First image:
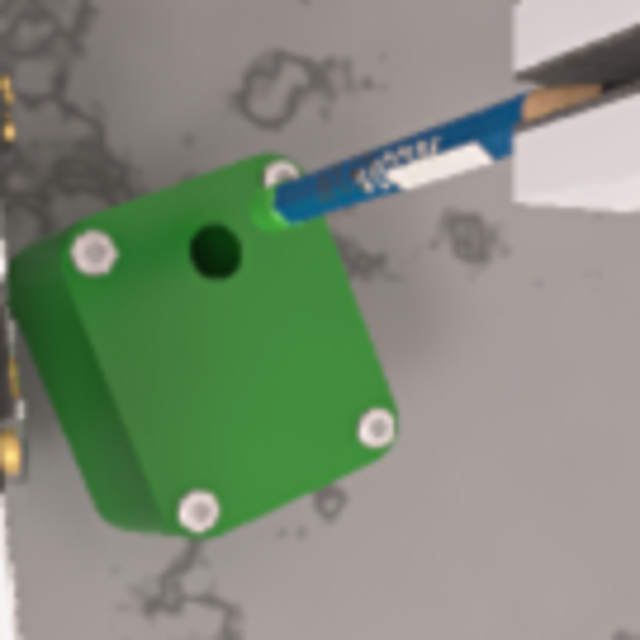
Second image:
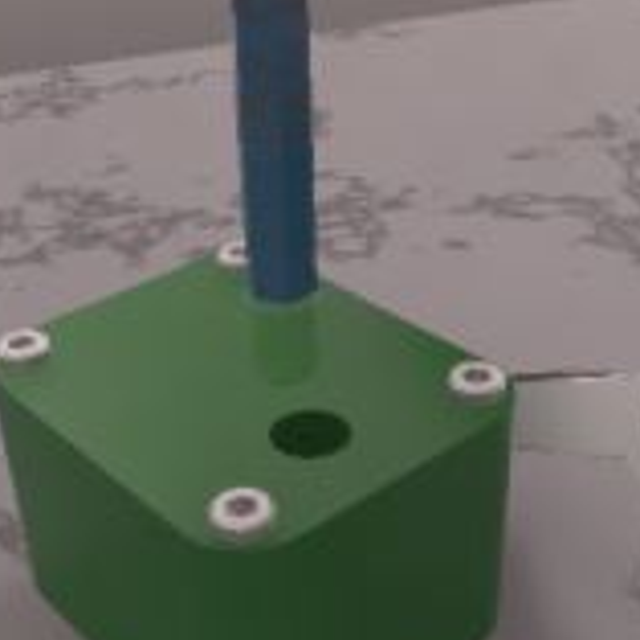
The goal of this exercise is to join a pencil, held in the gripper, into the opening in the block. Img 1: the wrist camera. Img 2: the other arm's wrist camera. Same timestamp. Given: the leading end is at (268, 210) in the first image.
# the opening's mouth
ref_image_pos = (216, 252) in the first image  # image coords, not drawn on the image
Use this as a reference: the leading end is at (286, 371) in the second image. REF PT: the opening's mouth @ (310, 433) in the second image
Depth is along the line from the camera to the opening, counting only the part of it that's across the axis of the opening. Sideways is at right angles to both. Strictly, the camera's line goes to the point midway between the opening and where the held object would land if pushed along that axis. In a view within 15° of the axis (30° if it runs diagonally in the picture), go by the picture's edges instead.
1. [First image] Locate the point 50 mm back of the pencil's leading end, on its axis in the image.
(423, 156)
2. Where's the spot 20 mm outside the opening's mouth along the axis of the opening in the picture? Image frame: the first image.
(265, 237)
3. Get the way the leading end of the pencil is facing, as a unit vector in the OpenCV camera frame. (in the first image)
[-0.45, 0.00, 0.89]
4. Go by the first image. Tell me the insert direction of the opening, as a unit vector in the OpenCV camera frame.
[-0.45, 0.00, 0.89]
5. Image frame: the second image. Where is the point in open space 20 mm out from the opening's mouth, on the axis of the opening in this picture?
(303, 269)
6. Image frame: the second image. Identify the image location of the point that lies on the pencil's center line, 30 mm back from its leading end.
(271, 72)
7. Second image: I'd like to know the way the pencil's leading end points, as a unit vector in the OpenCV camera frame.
[0.04, 0.81, 0.58]
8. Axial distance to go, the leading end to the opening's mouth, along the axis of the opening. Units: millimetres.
12.1 mm
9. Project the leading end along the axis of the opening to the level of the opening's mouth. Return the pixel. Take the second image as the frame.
(291, 468)
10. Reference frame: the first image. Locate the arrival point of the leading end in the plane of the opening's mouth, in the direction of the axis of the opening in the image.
(238, 220)
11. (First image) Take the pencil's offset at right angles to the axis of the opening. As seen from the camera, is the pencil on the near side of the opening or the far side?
far
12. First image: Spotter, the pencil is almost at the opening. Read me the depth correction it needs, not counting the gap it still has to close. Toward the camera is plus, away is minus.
+5.4 mm
